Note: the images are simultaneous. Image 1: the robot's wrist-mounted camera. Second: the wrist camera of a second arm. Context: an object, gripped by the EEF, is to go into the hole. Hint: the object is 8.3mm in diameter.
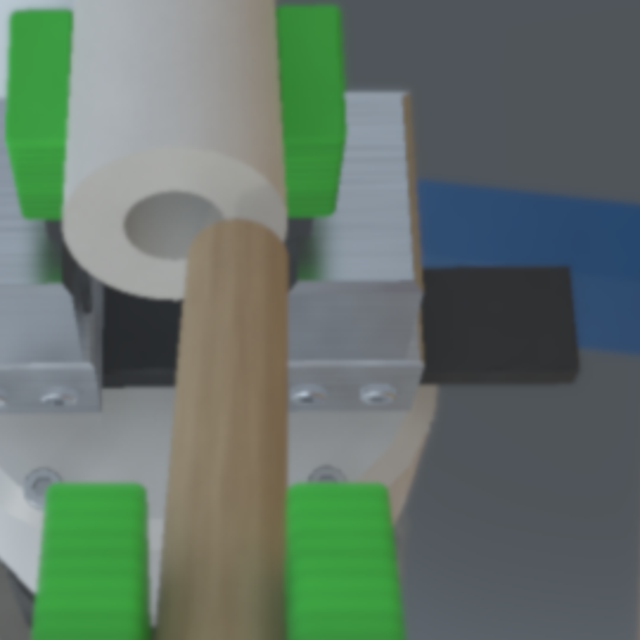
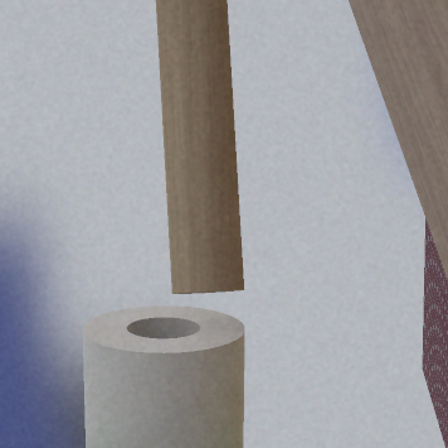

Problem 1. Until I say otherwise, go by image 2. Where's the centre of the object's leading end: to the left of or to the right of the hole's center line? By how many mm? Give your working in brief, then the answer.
Tip at [208, 292], hole at [163, 327]
Gap along the axis ≈ 4.2 mm
Pushed straight in, it lands at [208, 326]
Its miss has a component of 44.6 px right
Scale that way ≈ 8.62 px/mm
Offset = 44.6 / 8.62 = 5.2 mm
Final answer: 5.2 mm right

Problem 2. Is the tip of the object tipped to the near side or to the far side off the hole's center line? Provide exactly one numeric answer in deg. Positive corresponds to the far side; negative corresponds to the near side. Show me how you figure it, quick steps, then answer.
If it were straight, the object would be seen about 75° from end-on
It's seen about 91° from end-on
Its rear end leans 91 - 75 = 16° to the far side, so its tip points to the near side
Final answer: -16
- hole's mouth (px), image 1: [174, 226]
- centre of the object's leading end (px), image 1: [237, 261]
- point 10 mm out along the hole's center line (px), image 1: [174, 318]
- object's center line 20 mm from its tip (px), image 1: [231, 407]
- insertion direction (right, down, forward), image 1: [0.02, -0.71, 0.71]
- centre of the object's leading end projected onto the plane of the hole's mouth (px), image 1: [236, 224]

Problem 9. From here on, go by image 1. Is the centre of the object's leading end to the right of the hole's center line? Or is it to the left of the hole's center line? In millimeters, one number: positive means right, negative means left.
5.2

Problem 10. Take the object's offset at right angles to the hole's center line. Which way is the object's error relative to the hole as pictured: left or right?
Right
